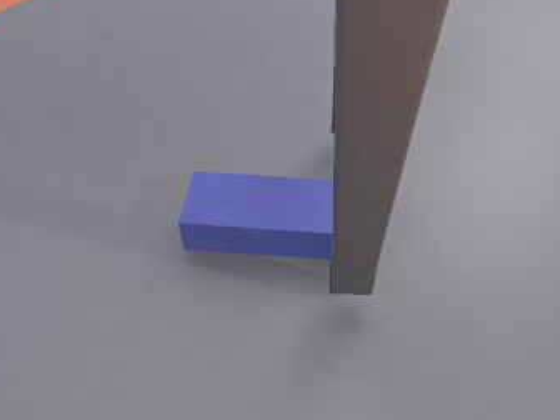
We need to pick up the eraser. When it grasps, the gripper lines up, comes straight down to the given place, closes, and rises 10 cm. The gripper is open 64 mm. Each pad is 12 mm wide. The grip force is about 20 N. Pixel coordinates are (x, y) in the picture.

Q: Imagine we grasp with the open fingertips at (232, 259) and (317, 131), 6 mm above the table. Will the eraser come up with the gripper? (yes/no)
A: yes
